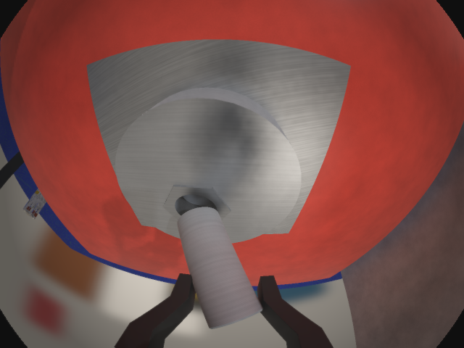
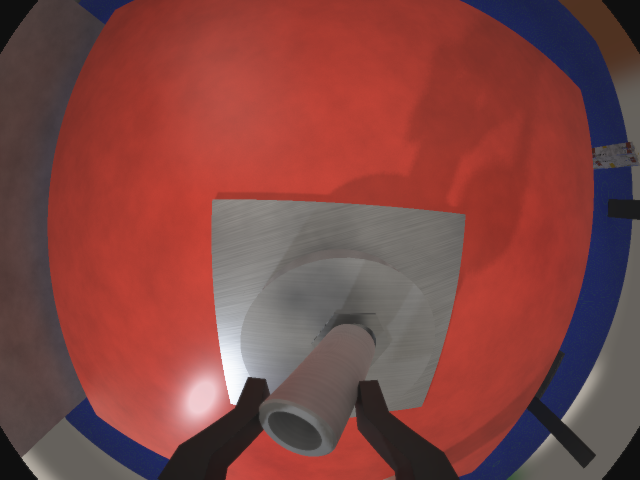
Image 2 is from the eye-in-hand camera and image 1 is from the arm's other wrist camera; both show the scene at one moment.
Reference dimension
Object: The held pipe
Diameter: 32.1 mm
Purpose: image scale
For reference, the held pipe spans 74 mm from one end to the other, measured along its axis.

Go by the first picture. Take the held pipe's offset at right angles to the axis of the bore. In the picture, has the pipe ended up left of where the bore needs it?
No
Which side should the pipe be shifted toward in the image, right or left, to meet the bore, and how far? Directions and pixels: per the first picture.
Left, 4 mm
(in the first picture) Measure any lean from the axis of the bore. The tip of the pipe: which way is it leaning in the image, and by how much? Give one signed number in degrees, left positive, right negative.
22.4°
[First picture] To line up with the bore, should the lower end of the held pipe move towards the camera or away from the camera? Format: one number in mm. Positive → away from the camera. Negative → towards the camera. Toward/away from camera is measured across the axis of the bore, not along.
-3
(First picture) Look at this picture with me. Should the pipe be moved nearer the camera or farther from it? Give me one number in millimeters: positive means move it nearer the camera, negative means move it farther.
+3 mm
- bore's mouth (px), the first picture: [195, 209]
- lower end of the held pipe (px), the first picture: [198, 221]
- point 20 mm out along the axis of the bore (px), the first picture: [191, 232]
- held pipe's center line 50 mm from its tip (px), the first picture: [221, 285]
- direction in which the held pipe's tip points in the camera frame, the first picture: [-0.37, -0.62, 0.69]
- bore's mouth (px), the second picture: [351, 345]
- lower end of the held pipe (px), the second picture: [349, 347]
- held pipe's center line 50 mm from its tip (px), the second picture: [318, 396]
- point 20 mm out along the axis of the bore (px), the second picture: [356, 362]
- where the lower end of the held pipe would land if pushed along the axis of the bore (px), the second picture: [348, 340]
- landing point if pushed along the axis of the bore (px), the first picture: [199, 212]
